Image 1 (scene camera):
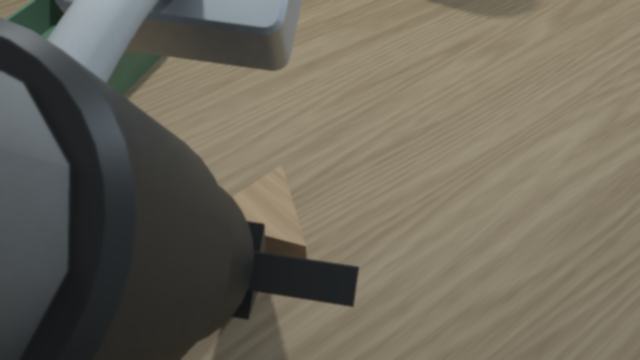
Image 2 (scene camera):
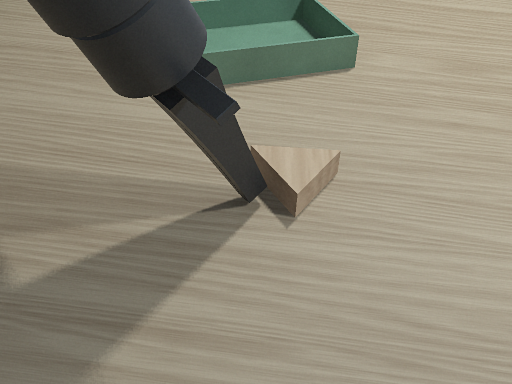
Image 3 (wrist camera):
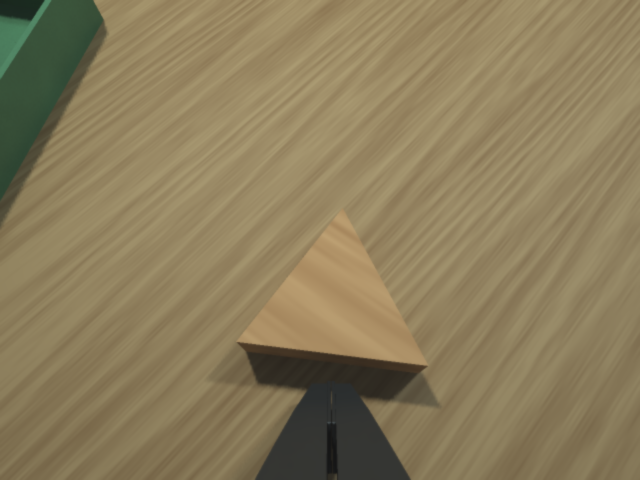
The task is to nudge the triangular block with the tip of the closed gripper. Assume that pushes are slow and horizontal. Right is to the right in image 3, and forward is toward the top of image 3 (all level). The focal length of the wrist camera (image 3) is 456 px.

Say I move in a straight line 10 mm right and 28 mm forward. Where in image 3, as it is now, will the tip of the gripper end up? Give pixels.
(357, 320)

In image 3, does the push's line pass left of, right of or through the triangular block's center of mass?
Right of it

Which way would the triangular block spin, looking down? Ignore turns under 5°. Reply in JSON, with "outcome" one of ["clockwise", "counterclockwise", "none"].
{"outcome": "counterclockwise"}

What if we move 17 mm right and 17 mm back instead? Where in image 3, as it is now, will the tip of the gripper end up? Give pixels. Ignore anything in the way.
(383, 459)

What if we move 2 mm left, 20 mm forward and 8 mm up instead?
(323, 337)
